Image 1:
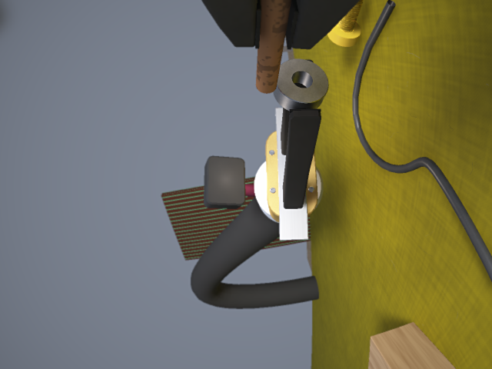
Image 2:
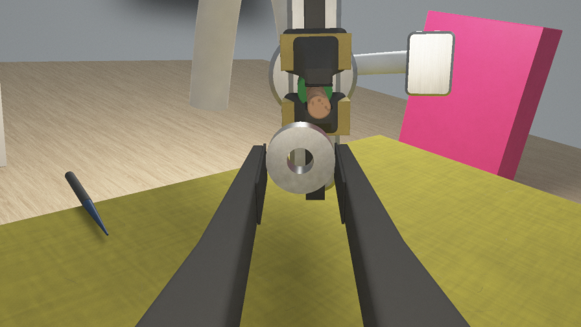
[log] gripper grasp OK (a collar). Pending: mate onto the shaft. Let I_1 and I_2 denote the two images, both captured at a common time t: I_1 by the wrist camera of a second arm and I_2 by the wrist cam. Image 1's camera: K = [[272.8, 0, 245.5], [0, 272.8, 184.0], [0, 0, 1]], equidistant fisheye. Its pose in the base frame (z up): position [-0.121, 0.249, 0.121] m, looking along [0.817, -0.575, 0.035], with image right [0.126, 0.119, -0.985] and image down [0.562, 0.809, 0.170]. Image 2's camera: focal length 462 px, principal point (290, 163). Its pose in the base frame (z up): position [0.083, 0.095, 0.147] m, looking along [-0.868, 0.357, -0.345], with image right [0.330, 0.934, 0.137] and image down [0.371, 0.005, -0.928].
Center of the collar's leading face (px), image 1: (302, 79)
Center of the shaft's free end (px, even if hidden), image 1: (266, 85)
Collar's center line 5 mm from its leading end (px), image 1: (300, 85)
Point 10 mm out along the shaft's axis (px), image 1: (264, 99)
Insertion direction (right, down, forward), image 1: [0.00, -0.24, -0.97]
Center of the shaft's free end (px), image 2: (319, 107)
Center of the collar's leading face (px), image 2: (300, 154)
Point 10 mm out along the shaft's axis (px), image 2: (320, 112)
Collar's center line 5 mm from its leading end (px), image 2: (300, 157)
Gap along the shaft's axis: 0.004 m
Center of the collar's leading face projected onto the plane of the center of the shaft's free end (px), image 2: (300, 151)
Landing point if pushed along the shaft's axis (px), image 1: (304, 73)

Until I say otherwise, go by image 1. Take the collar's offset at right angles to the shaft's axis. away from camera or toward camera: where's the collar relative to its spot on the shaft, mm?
away from camera, 10 mm

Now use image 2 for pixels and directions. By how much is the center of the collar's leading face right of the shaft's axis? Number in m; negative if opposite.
-0.006

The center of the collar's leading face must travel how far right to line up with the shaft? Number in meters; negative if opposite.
0.006

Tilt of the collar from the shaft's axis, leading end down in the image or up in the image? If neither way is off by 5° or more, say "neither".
neither
